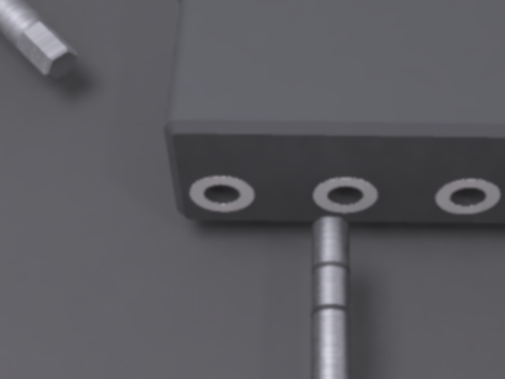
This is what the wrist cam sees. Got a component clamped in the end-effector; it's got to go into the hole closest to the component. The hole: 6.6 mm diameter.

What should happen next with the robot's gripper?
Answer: Shift the component 2.7 mm to the right and 2.6 mm away from the viewer. Then slide it straight in.
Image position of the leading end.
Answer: [330, 222]
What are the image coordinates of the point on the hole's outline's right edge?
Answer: [363, 195]
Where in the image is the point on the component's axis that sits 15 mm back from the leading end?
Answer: [330, 303]
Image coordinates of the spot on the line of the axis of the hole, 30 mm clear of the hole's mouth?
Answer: [348, 358]
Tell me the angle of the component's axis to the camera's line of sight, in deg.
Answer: 59.3
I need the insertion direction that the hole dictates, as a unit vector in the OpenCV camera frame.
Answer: [-0.01, -0.76, 0.65]
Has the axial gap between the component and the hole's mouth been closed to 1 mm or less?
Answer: No
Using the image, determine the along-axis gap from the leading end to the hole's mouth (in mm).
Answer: 6.9
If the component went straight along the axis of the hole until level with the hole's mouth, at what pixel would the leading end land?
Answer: [330, 187]
